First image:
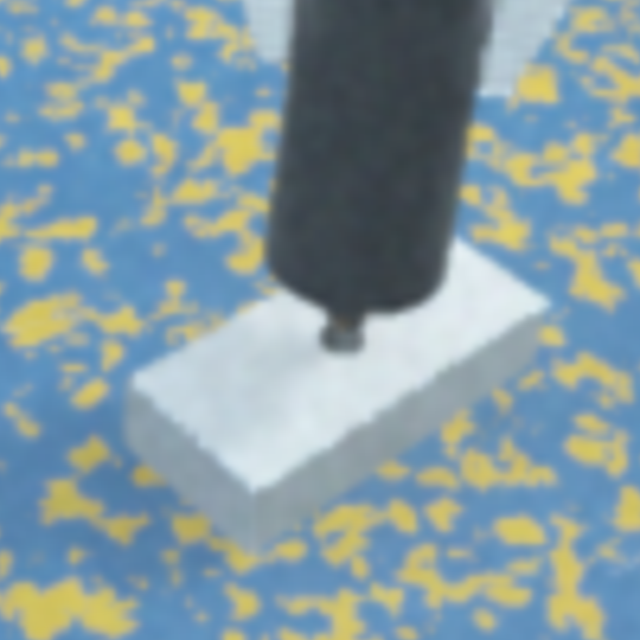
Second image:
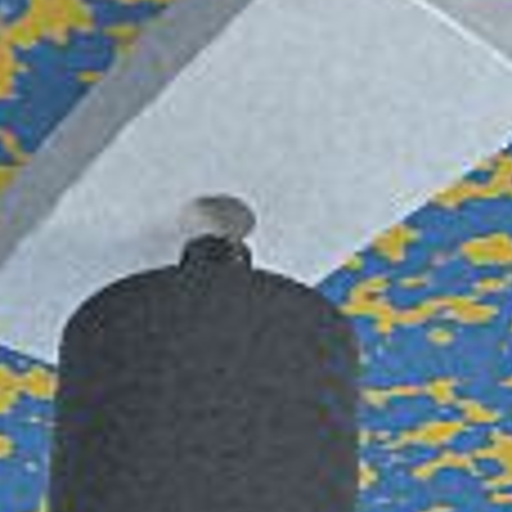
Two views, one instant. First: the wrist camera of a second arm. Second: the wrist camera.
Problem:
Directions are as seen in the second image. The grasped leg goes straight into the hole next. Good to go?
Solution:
Yes. It's lined up and straight, so slide it straight in.
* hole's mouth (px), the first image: [341, 338]
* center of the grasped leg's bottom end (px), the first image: [346, 317]
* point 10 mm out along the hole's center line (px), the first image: [348, 296]
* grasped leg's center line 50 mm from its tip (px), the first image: [383, 76]
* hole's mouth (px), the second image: [216, 220]
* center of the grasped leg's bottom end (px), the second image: [216, 254]
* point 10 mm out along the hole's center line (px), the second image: [211, 288]
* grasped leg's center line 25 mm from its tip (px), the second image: [205, 445]
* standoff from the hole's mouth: 5 mm
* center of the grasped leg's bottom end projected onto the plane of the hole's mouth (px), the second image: [218, 221]
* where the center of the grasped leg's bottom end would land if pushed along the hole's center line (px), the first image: [343, 339]
